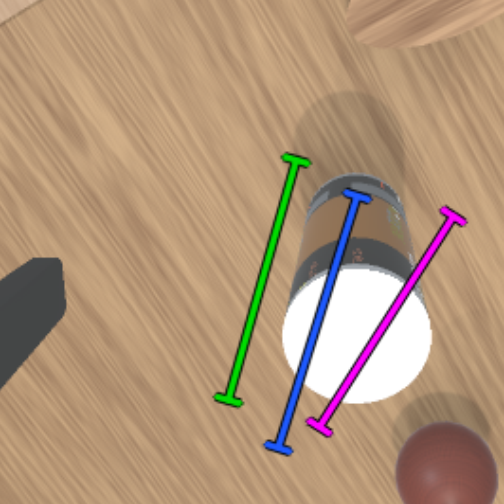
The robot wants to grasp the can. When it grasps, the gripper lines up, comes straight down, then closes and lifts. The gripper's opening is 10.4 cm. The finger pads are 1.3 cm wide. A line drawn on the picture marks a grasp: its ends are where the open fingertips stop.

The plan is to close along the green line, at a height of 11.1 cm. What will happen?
The fingers miss it, and close on air.
